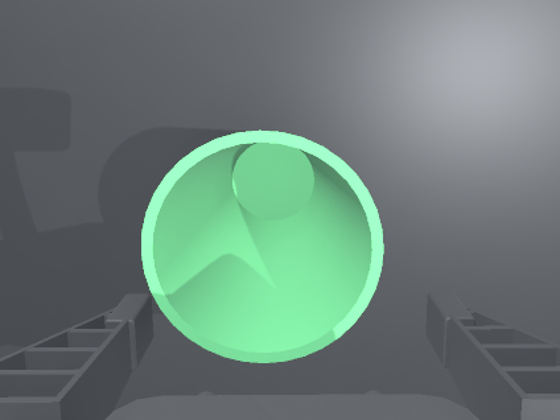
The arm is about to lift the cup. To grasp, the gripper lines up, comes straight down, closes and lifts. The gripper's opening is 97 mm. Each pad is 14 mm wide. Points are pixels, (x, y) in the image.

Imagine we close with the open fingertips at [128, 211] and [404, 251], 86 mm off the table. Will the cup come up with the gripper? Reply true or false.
true
